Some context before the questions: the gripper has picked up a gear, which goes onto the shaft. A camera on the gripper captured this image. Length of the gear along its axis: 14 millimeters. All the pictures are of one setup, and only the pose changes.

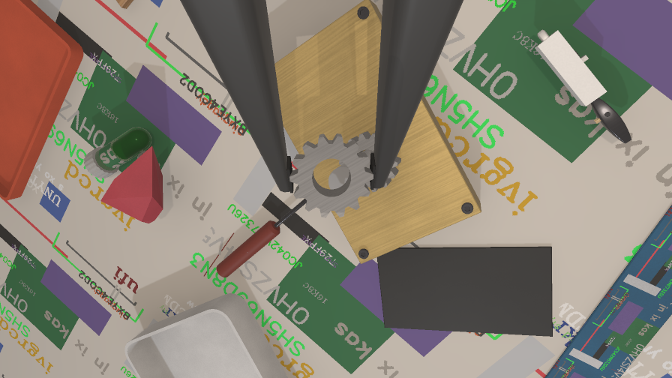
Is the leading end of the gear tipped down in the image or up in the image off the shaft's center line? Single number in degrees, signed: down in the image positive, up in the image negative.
2
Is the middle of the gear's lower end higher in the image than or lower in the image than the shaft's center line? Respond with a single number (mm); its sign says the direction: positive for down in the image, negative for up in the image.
-5.8
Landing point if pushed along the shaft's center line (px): (335, 168)
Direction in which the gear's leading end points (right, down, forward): [-0.02, -0.22, 0.97]

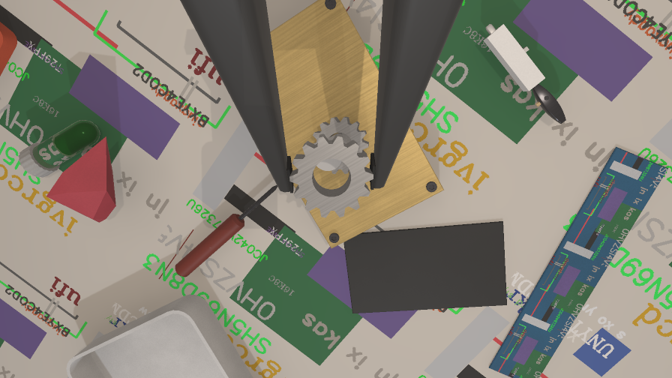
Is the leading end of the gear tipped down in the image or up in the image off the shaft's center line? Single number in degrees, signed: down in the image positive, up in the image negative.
-1
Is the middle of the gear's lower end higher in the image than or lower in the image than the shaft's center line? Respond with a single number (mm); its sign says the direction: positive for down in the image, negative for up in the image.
4.9
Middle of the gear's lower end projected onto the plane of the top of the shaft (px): (335, 167)
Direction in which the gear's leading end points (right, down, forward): [-0.02, -0.22, 0.97]

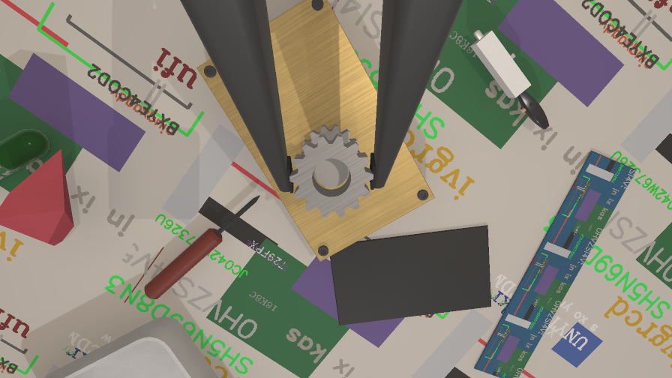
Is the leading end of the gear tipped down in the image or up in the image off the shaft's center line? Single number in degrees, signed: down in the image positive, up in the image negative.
0
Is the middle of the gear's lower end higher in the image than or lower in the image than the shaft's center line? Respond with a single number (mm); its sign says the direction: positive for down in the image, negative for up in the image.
0.0
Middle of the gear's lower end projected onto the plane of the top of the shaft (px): (331, 171)
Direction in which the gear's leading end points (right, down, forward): [-0.02, -0.22, 0.97]

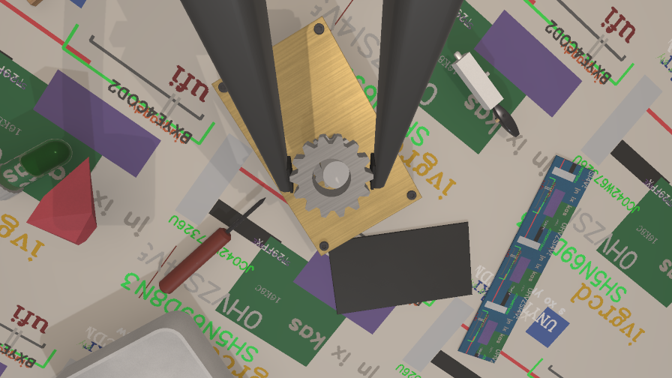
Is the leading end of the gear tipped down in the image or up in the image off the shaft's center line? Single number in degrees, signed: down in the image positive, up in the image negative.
-1
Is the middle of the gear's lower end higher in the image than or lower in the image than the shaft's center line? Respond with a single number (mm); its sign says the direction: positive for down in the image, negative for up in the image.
-6.5
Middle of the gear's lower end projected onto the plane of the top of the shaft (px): (328, 161)
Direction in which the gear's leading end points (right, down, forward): [-0.02, -0.22, 0.97]

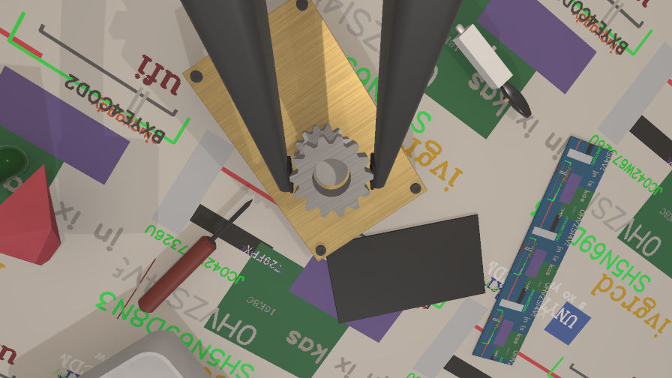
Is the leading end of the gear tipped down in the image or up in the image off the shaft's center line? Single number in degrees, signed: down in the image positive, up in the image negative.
0
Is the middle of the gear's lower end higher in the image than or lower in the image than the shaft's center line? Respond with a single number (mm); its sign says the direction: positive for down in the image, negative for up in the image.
0.5
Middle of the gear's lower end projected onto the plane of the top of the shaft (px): (331, 171)
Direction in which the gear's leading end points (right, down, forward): [-0.02, -0.22, 0.97]

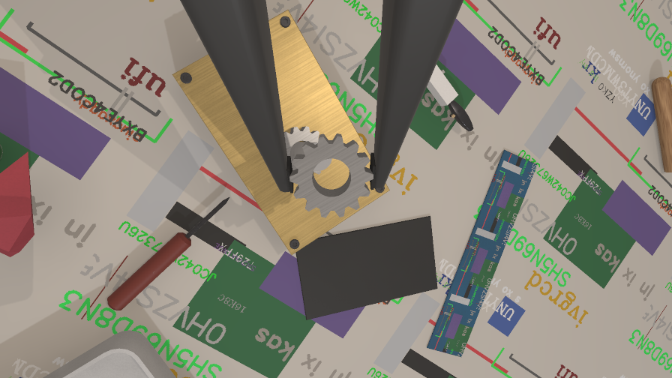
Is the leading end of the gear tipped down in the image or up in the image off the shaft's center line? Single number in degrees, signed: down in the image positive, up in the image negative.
-5
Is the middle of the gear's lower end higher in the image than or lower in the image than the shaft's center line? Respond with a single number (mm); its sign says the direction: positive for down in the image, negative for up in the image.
4.9
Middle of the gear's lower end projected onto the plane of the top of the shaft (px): (317, 167)
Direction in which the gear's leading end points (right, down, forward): [-0.02, -0.22, 0.97]

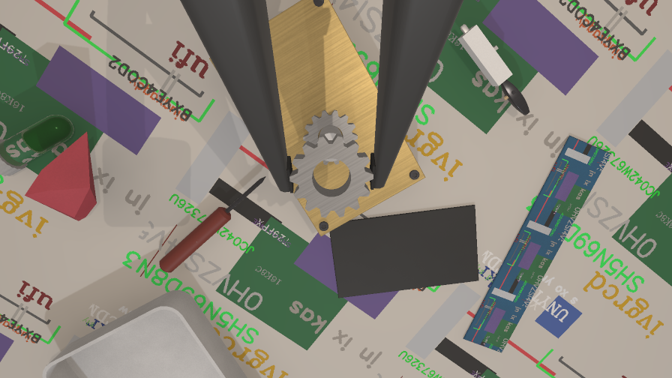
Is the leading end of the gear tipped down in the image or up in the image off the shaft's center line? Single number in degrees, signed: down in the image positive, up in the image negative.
0
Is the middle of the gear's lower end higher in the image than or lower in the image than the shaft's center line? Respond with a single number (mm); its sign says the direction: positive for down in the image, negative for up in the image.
7.1
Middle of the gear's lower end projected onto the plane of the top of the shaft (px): (331, 162)
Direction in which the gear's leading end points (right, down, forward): [-0.02, -0.22, 0.97]

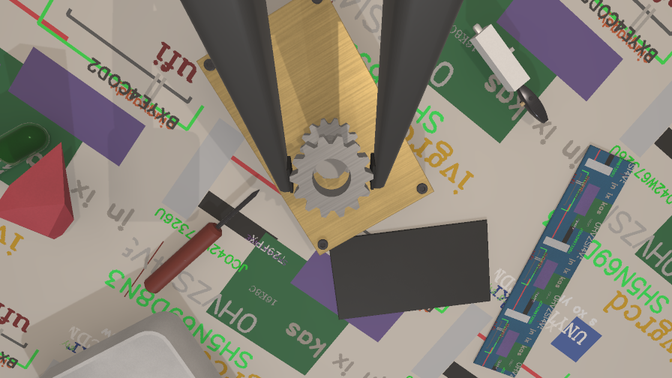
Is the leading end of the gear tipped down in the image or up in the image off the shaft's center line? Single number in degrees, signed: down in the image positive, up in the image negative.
0
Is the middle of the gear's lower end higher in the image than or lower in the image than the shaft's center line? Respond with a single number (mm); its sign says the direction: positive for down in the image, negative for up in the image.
3.5
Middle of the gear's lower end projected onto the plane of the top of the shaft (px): (331, 170)
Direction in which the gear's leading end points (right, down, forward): [-0.02, -0.22, 0.97]
